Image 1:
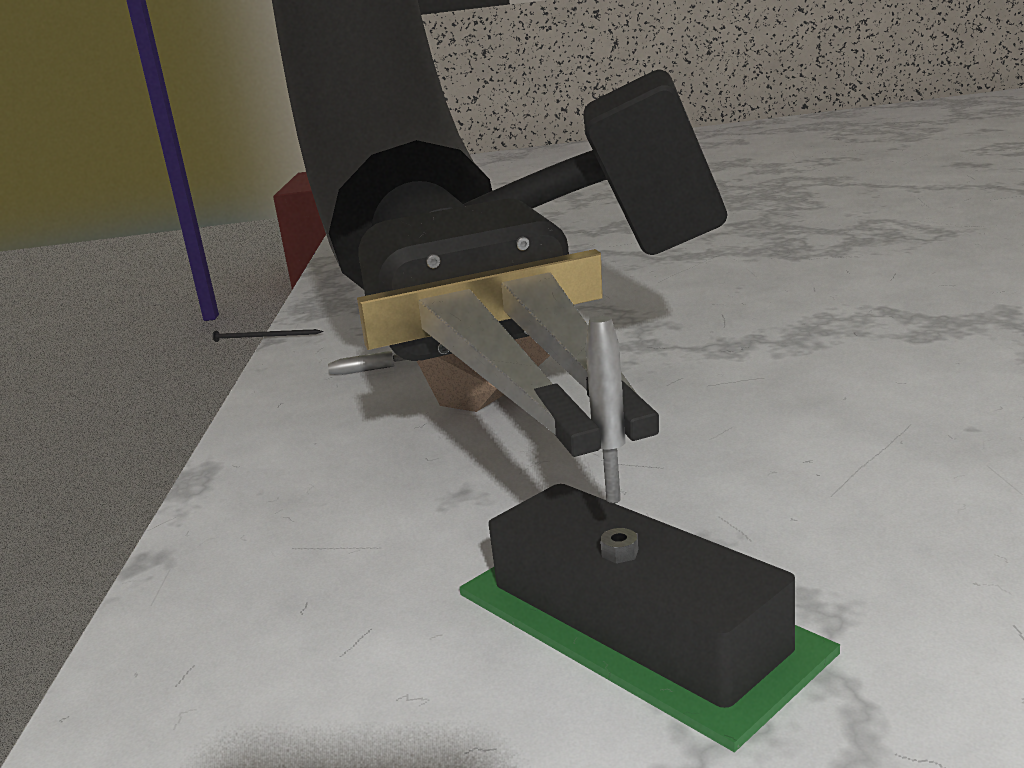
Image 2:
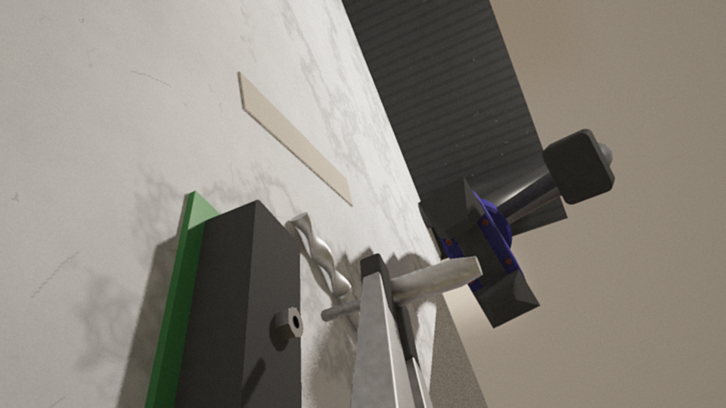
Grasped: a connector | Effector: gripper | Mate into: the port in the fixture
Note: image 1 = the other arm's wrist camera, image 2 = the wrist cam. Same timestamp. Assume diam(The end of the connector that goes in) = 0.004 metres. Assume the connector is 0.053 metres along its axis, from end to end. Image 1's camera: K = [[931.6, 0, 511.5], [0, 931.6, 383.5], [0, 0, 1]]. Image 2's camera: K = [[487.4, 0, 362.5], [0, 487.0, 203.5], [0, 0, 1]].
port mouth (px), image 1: [618, 537]
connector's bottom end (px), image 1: [613, 501]
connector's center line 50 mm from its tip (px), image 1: [601, 330]
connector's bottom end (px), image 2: [322, 316]
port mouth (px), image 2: [295, 322]
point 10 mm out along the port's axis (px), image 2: [322, 313]
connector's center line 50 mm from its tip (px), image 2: [468, 268]
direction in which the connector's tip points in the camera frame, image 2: [-0.90, 0.35, 0.26]
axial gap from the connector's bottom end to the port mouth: 11 mm
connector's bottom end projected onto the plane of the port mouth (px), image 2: [294, 325]
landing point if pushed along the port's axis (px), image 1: [616, 534]

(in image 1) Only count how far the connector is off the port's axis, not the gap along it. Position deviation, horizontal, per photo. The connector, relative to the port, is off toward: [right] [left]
Left

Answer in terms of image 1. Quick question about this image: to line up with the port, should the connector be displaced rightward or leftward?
It should be displaced rightward.

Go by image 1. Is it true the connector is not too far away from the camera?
No

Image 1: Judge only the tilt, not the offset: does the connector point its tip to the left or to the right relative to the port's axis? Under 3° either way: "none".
none
